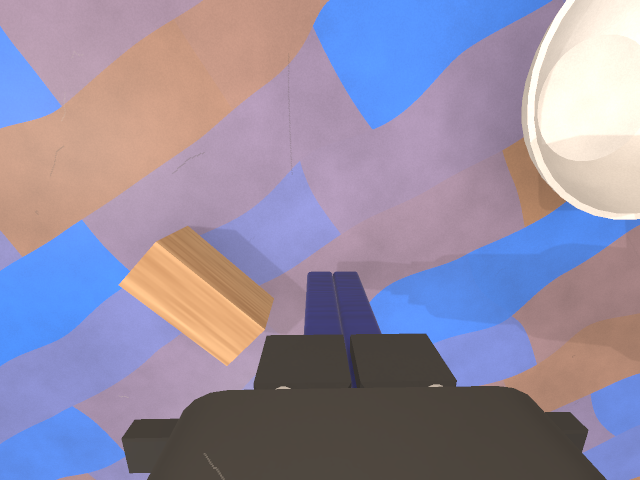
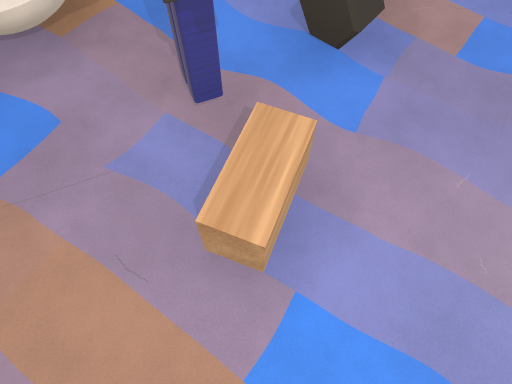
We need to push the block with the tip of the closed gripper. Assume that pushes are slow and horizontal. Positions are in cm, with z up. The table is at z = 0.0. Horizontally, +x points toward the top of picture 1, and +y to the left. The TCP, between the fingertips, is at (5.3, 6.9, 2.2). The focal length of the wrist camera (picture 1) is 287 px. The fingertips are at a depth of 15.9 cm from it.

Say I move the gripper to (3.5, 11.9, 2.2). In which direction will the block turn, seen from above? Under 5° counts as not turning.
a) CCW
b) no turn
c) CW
c

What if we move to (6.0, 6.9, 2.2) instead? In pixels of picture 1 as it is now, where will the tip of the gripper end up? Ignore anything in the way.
(332, 273)

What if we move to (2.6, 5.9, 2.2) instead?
(349, 327)

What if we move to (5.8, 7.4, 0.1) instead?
(322, 263)

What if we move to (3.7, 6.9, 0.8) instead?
(330, 299)
